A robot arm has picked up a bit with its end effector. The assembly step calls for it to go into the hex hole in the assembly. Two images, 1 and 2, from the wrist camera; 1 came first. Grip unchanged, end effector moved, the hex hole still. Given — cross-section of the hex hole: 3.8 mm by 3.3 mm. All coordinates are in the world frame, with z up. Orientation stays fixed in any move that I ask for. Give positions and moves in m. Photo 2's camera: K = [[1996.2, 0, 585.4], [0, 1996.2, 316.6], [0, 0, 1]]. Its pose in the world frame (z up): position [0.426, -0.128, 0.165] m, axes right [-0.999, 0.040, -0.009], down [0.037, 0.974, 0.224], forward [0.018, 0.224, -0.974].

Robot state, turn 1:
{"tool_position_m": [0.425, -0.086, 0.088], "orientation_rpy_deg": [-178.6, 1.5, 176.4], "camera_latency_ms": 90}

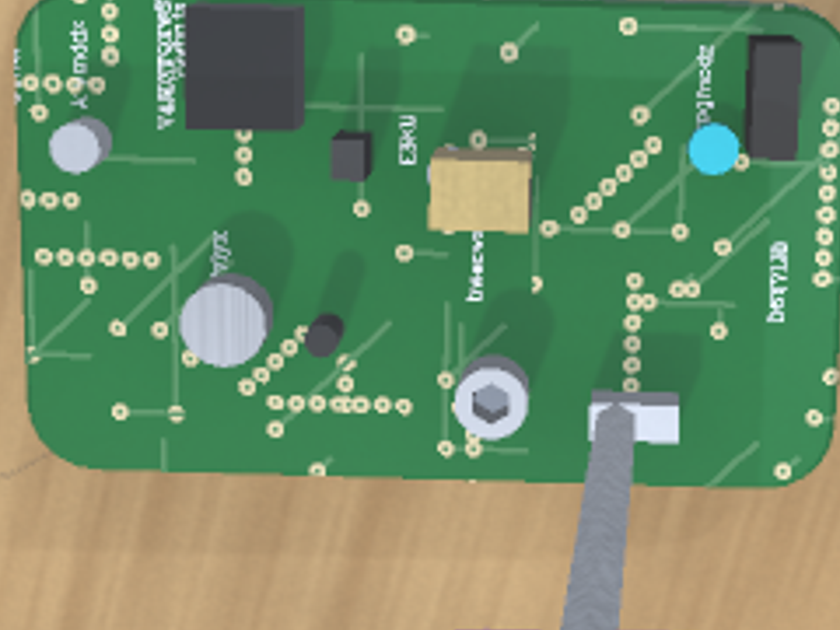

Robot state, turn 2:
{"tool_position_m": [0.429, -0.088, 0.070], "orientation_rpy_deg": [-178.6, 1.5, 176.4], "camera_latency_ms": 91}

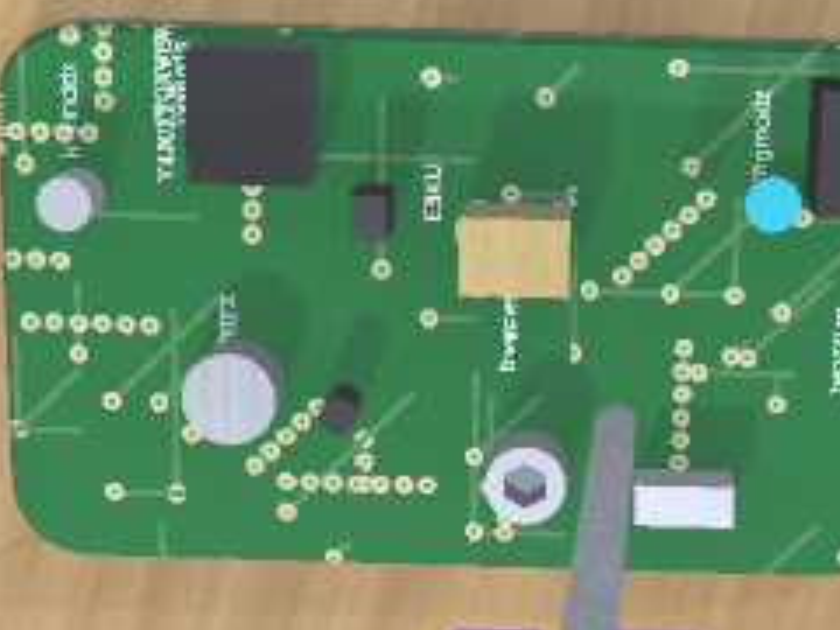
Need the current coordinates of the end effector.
[0.429, -0.088, 0.070]

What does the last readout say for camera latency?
91 ms
